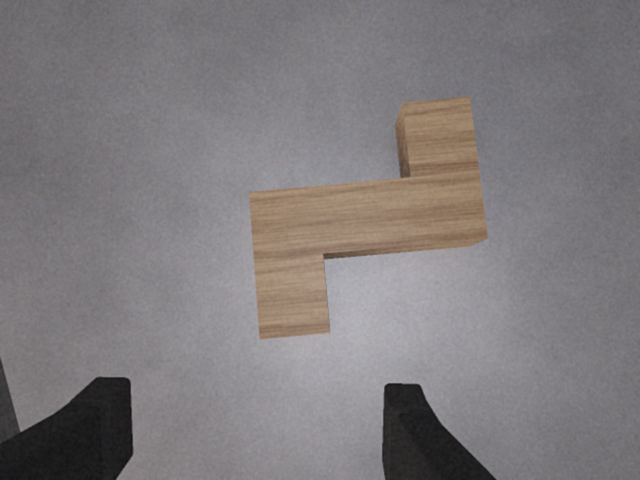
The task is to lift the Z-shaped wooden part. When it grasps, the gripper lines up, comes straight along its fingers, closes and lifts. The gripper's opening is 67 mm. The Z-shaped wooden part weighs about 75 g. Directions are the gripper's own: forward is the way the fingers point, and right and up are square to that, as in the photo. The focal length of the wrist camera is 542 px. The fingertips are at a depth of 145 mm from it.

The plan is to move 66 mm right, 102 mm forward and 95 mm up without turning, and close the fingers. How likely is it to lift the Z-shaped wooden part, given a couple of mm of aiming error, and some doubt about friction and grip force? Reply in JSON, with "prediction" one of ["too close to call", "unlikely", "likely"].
{"prediction": "likely"}
